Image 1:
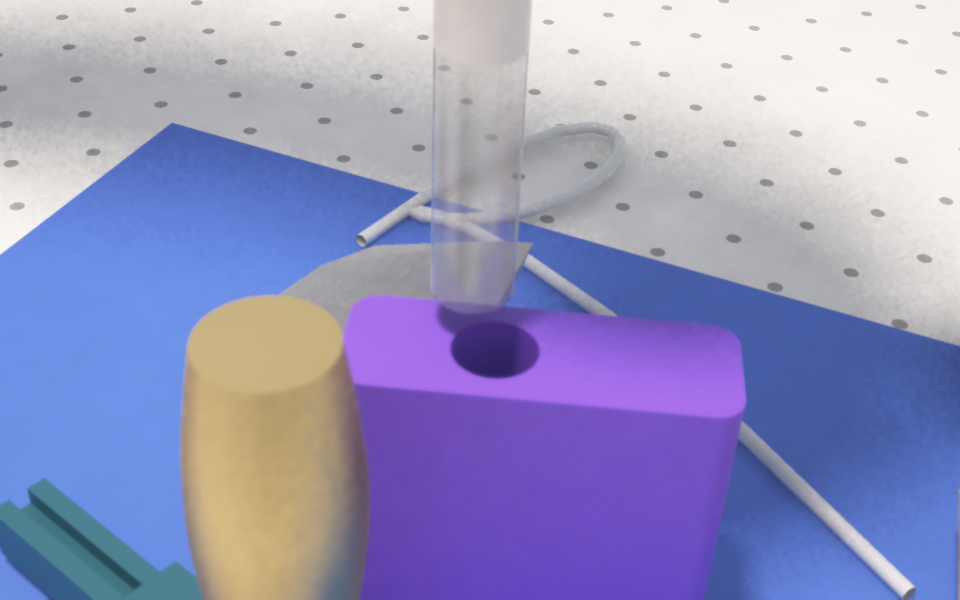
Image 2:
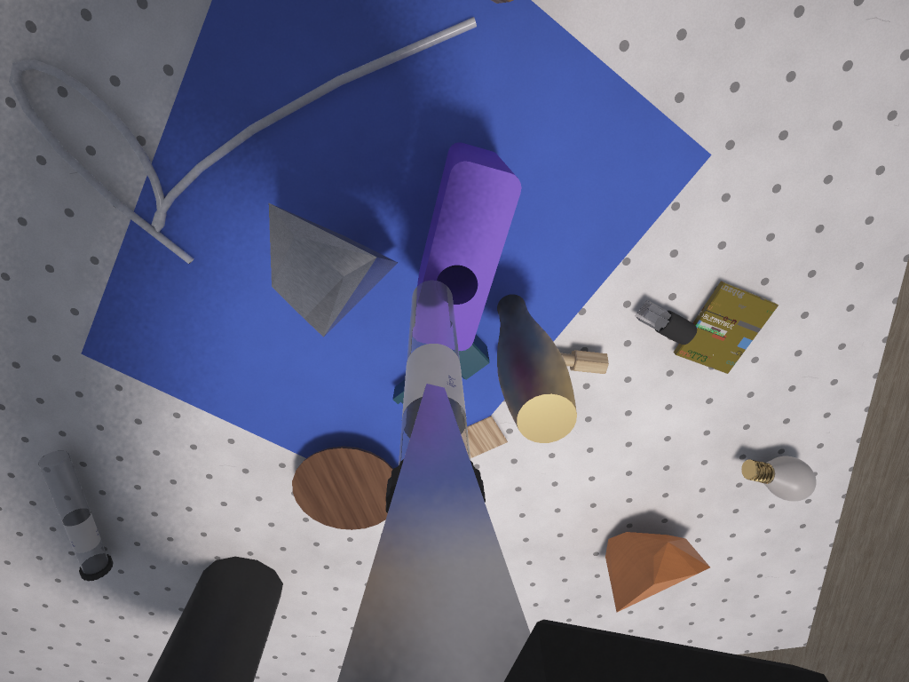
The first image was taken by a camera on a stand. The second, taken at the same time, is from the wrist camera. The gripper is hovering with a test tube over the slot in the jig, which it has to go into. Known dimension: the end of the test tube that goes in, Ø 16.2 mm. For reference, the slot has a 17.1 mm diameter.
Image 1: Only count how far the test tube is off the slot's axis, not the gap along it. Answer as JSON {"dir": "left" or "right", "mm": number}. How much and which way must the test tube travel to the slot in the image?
{"dir": "right", "mm": 4.9}

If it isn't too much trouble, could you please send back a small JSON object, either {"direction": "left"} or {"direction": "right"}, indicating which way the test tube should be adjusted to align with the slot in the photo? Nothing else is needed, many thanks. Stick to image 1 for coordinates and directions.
{"direction": "right"}

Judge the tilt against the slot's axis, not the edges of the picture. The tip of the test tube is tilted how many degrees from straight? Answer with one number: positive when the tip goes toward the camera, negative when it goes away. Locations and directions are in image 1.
-2°

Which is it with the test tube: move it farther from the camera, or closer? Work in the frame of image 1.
Move it closer to the camera, 9.2 mm.
